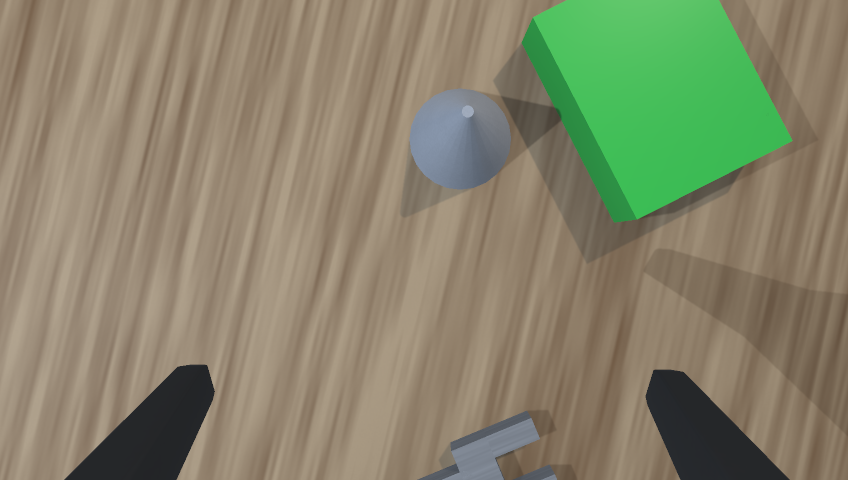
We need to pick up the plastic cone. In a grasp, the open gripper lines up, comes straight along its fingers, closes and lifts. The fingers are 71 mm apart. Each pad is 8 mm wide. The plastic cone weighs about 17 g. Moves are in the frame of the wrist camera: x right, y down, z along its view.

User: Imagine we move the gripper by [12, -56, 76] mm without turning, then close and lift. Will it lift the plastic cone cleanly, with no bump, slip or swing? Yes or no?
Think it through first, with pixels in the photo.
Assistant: Open fingertips: [354, 136] and [577, 137]
Their height above the table: 41 mm
Way in: clear.
Between the pads: nothing. They close 6 mm short of it.
Answer: No
